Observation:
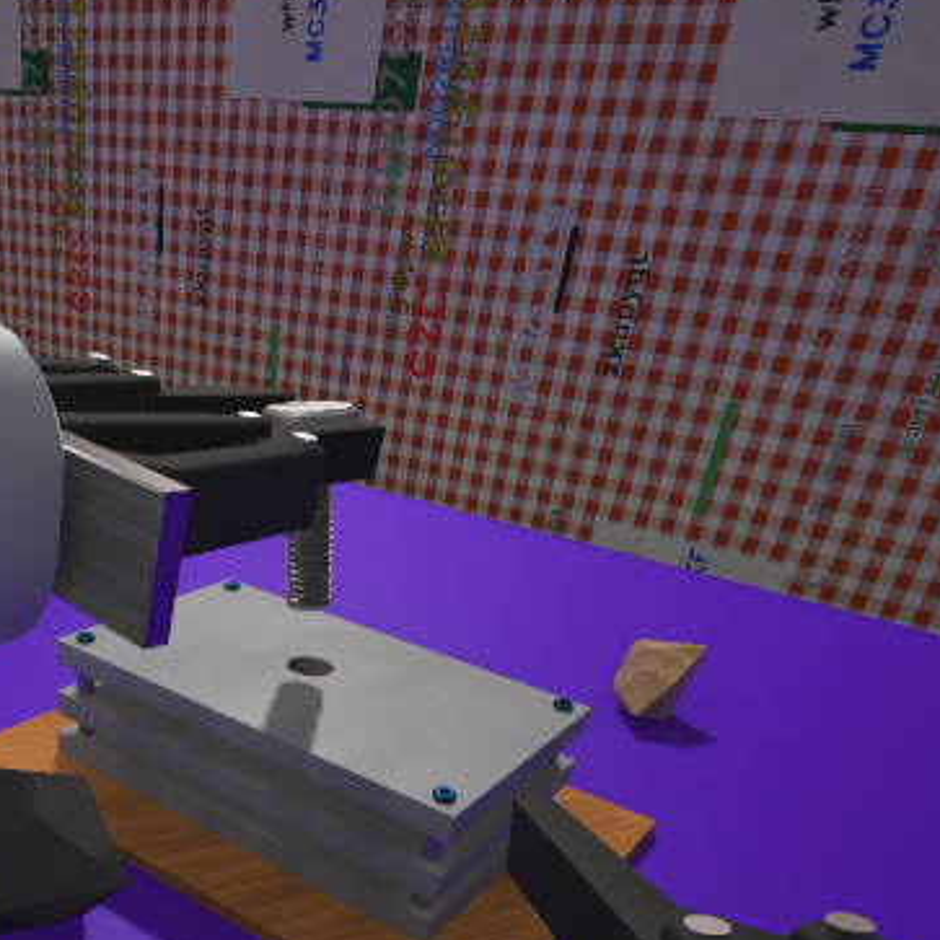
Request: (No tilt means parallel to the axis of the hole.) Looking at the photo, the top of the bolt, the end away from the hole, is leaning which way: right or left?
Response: left
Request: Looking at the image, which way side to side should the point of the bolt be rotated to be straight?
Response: Left
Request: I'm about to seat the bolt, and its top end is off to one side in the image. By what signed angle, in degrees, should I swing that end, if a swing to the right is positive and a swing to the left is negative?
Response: 7°
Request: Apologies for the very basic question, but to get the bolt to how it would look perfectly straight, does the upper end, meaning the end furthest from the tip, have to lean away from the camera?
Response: No
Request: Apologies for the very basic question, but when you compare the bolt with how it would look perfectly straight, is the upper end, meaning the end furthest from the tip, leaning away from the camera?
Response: Yes
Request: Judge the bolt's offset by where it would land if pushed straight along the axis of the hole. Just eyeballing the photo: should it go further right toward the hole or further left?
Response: It should go further right.
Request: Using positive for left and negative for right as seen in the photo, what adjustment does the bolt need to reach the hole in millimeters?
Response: -2.3 mm
